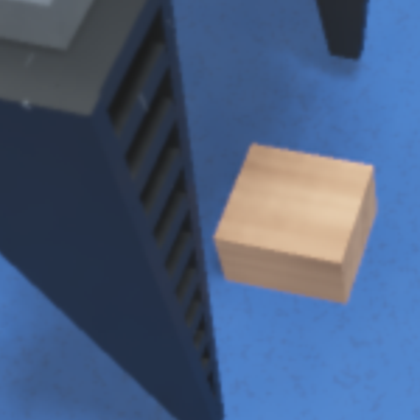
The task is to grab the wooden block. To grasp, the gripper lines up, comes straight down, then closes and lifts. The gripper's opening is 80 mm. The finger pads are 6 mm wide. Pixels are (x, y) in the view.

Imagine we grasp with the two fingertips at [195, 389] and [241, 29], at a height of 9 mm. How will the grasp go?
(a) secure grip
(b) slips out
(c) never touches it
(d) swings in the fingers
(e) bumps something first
b
